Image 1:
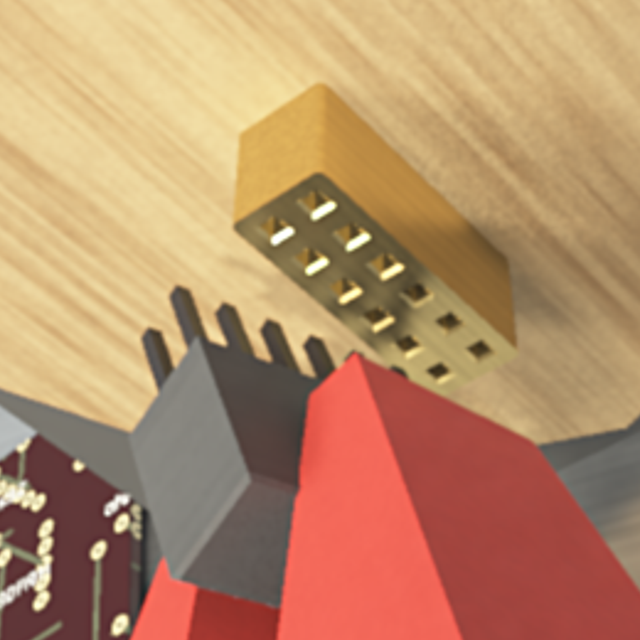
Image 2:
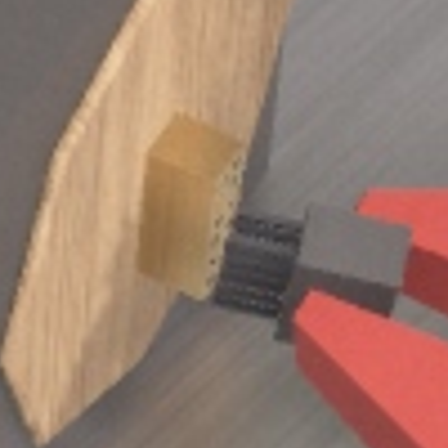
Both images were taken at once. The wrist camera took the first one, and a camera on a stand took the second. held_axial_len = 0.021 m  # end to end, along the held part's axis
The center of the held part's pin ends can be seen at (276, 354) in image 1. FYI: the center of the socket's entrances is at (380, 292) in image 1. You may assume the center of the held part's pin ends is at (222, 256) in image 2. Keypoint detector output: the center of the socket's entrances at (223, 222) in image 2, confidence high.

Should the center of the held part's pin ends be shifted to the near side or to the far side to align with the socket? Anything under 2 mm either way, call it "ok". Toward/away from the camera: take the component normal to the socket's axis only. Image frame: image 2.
far side
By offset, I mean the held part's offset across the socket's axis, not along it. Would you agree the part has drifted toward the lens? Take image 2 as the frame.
Yes
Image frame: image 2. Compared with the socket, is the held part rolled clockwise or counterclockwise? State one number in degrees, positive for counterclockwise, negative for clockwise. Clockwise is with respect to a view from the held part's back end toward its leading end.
15
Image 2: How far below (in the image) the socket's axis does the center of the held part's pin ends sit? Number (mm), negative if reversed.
3.7
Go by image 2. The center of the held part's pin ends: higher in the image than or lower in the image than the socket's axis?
lower
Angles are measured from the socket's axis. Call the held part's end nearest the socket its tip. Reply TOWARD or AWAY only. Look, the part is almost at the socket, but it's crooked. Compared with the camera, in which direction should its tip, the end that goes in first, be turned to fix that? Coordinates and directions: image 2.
AWAY
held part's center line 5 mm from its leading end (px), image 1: (297, 401)
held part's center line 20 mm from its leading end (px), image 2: (387, 295)
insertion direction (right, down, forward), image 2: [-0.86, -0.43, 0.27]
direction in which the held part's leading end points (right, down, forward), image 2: [-0.97, -0.23, 0.04]
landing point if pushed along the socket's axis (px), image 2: (198, 245)
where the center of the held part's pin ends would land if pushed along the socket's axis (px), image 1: (278, 318)
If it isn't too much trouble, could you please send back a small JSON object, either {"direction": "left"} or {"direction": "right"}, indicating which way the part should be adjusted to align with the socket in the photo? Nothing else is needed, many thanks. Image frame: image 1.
{"direction": "right"}
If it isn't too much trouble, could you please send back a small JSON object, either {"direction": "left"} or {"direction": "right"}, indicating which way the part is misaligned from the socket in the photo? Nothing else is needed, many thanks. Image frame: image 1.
{"direction": "left"}
